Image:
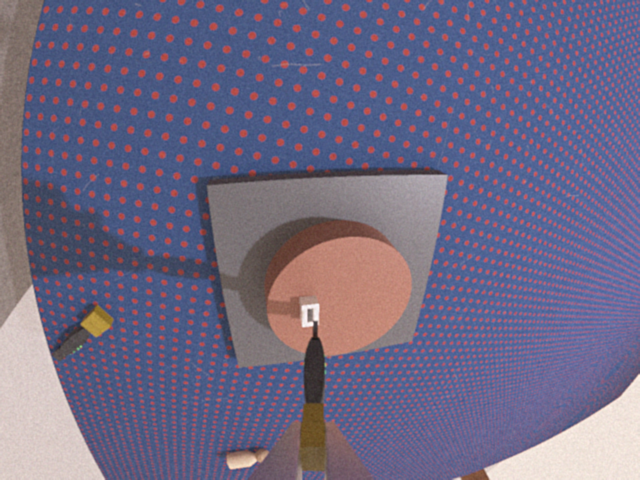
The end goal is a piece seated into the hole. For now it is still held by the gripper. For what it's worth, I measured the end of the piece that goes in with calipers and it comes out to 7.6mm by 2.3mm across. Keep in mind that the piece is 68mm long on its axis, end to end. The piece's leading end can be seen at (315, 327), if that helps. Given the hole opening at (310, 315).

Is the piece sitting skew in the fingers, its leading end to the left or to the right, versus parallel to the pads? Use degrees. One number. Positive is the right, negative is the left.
0

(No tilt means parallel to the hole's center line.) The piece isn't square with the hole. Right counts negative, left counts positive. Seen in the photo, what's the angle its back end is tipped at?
10°

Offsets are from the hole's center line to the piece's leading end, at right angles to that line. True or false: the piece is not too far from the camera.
False

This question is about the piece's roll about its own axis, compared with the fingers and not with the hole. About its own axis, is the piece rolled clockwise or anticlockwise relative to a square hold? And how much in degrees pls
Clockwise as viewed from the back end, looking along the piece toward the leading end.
0°

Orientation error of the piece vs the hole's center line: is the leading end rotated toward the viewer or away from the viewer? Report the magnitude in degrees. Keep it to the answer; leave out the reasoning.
12° away

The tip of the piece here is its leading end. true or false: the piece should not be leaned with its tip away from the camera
true

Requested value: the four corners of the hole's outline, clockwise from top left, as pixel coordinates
(307, 309), (313, 308), (313, 322), (307, 322)

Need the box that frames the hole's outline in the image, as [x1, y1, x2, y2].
[307, 308, 313, 322]

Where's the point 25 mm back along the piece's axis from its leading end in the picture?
(314, 364)

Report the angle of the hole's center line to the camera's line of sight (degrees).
43

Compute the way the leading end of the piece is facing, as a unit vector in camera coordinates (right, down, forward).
[0.00, -0.32, 0.95]

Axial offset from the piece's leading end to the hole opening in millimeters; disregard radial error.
7.0 mm

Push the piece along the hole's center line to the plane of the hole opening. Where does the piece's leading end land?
(312, 317)

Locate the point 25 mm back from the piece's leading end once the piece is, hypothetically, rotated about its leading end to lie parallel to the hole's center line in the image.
(328, 370)

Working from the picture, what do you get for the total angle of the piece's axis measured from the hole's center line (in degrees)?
15
